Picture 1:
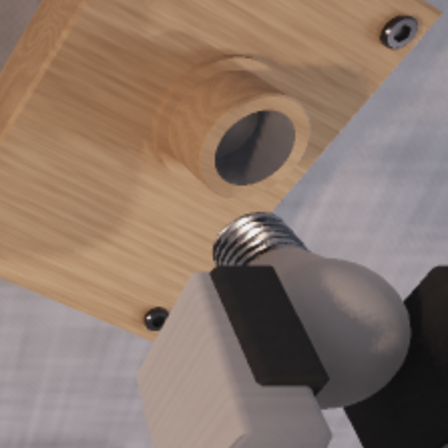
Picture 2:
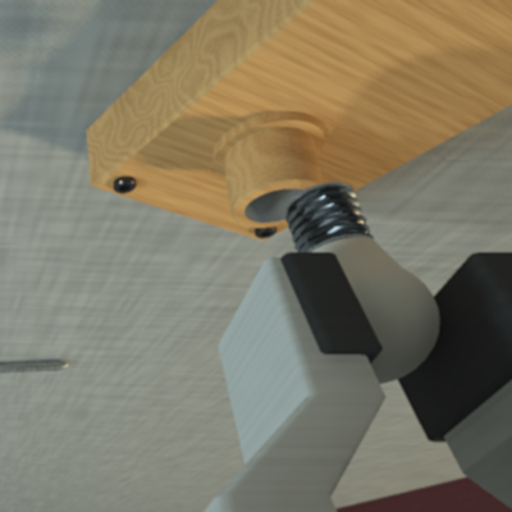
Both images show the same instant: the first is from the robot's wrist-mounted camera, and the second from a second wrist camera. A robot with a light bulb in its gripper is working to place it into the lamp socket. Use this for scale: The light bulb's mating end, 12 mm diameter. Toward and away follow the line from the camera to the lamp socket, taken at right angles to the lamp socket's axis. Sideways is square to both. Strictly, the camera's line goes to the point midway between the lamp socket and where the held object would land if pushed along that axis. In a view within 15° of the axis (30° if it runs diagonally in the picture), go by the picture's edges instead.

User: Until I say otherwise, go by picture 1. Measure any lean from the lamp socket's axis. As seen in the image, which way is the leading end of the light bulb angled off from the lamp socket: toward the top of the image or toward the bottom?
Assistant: top

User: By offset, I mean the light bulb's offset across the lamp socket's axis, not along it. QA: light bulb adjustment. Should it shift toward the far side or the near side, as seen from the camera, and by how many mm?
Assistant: Near side, 7.6 mm

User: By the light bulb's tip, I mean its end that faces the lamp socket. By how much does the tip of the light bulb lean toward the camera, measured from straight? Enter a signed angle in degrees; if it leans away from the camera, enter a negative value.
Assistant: -2°

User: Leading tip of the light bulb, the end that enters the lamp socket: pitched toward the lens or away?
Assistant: Away

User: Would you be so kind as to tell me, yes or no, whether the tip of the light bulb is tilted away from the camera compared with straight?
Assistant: Yes

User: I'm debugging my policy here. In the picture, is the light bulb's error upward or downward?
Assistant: Downward

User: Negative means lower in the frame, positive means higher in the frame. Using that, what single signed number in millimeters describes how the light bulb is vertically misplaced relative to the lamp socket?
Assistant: -10.7 mm

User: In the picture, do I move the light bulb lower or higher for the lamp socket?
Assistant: Move it higher in the picture.
